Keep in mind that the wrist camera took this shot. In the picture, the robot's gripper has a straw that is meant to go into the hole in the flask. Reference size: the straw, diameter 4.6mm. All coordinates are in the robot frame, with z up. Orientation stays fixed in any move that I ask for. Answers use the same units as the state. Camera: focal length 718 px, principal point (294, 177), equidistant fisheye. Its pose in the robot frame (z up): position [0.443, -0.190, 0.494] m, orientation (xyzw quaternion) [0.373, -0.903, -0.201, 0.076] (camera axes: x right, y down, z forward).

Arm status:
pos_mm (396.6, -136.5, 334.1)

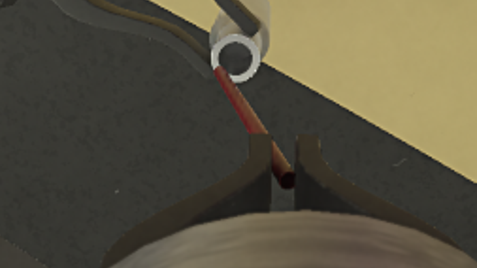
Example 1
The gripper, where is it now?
(396.6, -136.5, 334.1)

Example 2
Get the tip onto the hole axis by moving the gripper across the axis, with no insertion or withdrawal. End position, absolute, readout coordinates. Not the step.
(394.4, -142.0, 333.7)
